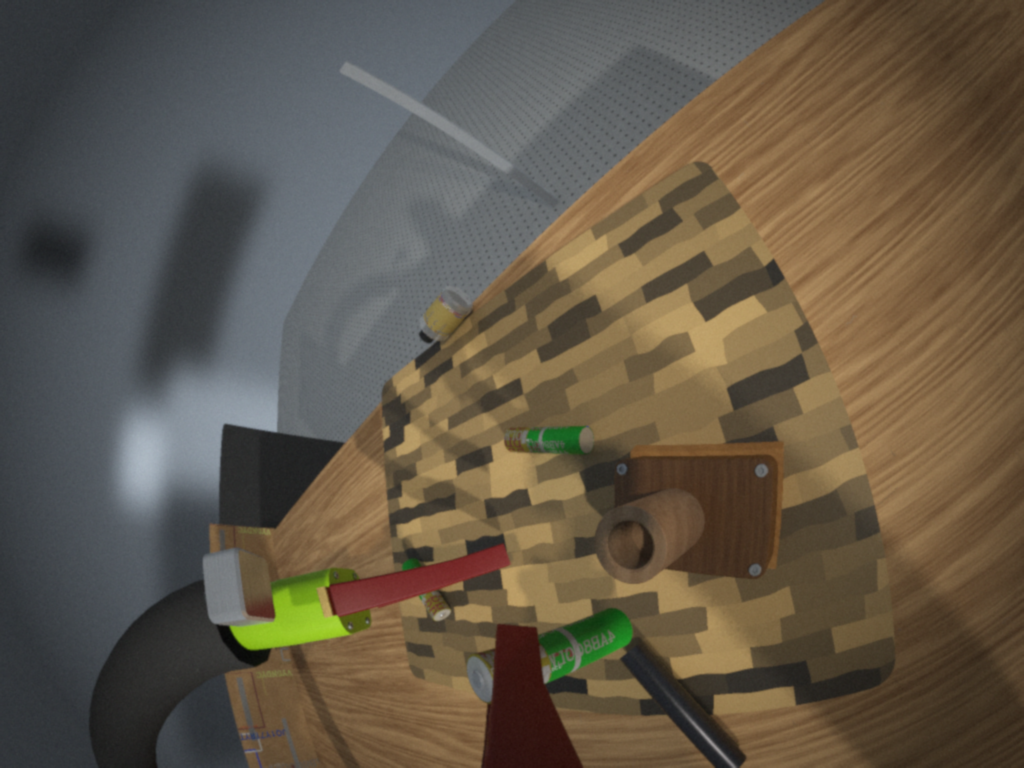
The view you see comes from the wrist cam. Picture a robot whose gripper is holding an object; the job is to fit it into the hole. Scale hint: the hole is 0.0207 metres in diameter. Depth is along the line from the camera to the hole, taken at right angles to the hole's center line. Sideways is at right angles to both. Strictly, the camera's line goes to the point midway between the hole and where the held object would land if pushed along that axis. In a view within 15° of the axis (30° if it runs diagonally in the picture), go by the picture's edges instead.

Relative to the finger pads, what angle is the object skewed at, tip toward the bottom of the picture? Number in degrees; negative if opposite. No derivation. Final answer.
0

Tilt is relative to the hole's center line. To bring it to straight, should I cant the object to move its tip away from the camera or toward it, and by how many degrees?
Tip away from the camera, 7°

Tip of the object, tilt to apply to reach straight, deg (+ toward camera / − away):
-7°

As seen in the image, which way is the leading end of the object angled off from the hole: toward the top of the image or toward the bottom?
bottom

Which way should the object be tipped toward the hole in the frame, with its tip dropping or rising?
rising

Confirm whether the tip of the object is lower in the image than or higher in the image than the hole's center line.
Lower

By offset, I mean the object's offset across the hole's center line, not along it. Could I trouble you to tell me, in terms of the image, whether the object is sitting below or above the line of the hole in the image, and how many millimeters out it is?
Below, 25.7 mm
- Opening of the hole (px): (628, 545)
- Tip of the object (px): (615, 627)
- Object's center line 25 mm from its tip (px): (572, 646)
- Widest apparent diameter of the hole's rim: 50 px
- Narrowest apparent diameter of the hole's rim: 45 px
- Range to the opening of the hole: 16.3 cm
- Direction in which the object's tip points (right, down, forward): [0.81, 0.10, 0.57]
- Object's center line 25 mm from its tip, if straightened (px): (581, 652)
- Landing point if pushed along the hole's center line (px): (617, 625)
